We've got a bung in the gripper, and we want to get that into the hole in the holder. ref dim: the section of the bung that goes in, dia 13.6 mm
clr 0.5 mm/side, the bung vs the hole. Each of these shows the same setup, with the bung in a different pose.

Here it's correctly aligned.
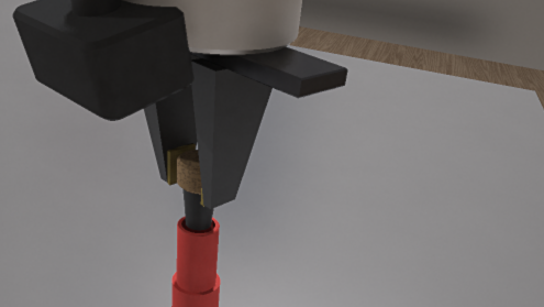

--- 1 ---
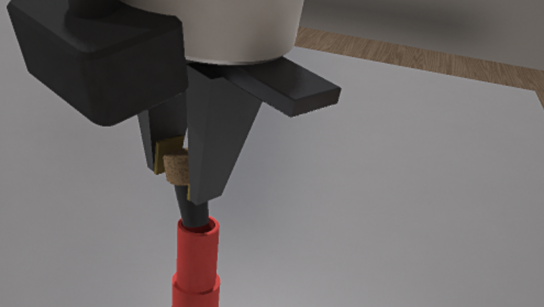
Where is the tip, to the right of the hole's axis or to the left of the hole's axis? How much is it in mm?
left, 1.1 mm
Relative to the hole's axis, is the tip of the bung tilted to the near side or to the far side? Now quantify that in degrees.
near side, 11.5 degrees
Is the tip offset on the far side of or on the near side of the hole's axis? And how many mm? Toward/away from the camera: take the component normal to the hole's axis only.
near side, 1.2 mm

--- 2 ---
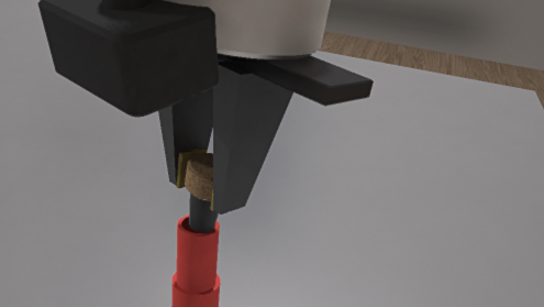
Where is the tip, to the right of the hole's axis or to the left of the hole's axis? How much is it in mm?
right, 1.5 mm
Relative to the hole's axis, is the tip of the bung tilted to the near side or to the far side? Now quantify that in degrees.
far side, 7.1 degrees
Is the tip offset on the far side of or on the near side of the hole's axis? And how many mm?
near side, 1.6 mm

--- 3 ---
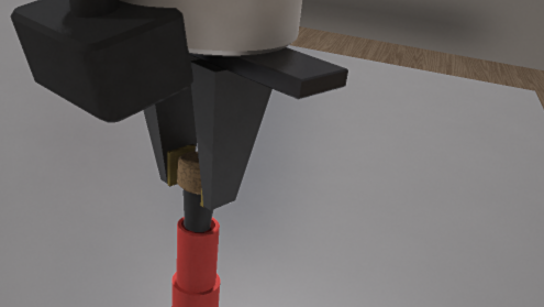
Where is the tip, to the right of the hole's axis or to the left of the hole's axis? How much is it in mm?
left, 0.5 mm
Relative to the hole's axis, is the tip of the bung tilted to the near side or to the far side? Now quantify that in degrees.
near side, 2.7 degrees
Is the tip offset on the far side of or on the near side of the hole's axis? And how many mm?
near side, 2.0 mm

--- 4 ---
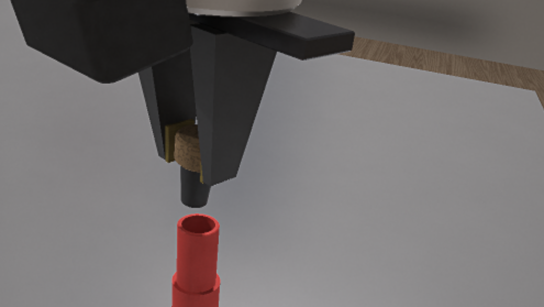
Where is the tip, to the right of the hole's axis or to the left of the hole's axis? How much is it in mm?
left, 2.2 mm
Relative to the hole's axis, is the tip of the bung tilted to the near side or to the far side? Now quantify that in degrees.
far side, 5.0 degrees
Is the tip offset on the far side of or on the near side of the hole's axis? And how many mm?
near side, 0.8 mm

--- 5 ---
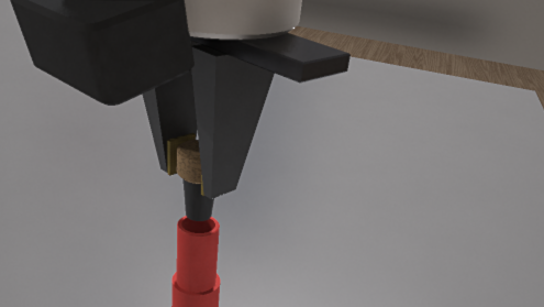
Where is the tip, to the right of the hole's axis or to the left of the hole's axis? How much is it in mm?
left, 0.1 mm
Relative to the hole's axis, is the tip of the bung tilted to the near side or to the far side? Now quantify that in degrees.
far side, 0.1 degrees
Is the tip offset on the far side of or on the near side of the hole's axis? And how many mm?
0.0 mm

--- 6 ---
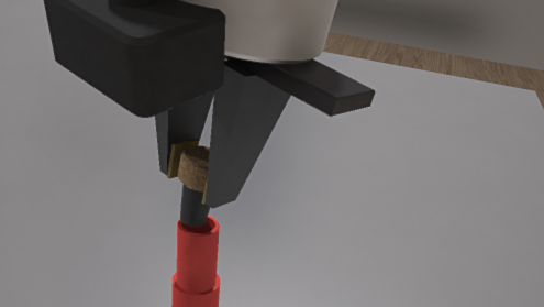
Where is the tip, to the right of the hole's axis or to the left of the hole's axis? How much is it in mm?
left, 2.5 mm
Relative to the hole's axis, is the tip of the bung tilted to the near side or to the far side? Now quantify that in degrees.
far side, 2.0 degrees
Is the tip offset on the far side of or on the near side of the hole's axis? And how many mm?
near side, 1.2 mm

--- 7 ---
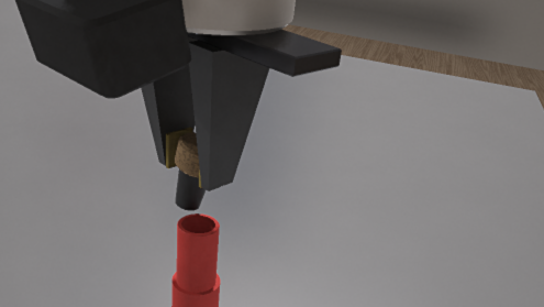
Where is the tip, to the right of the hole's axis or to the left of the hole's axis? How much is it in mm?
left, 5.1 mm
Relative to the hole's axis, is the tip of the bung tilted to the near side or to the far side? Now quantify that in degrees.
far side, 4.8 degrees
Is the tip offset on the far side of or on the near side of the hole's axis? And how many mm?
far side, 10.0 mm
